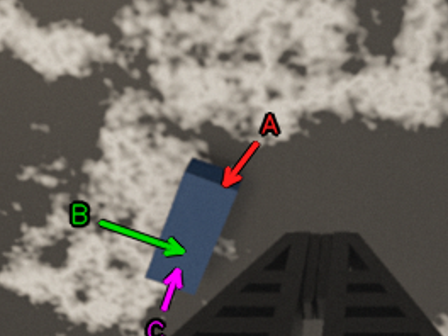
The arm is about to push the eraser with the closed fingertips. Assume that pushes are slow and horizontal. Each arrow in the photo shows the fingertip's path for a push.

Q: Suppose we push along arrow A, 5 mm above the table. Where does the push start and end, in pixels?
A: From [256, 144] to [225, 184]

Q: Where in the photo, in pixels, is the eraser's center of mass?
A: [193, 227]

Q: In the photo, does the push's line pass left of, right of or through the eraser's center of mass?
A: Through it

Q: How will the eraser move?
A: It slides along with almost no turn.
